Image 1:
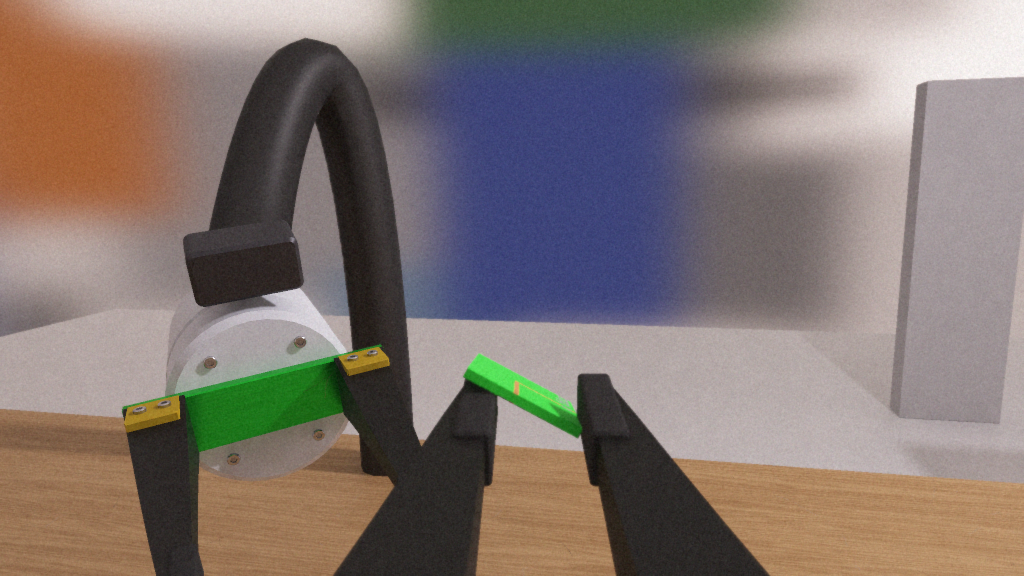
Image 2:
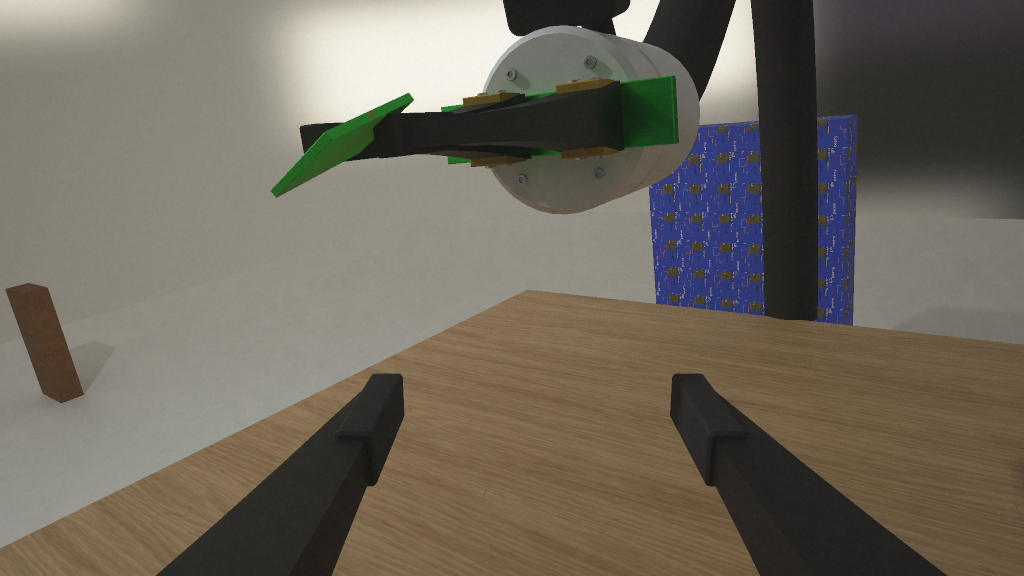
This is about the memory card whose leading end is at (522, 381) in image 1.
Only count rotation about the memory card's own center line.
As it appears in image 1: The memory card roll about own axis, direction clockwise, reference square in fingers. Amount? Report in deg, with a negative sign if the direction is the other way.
28
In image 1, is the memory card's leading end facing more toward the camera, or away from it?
away
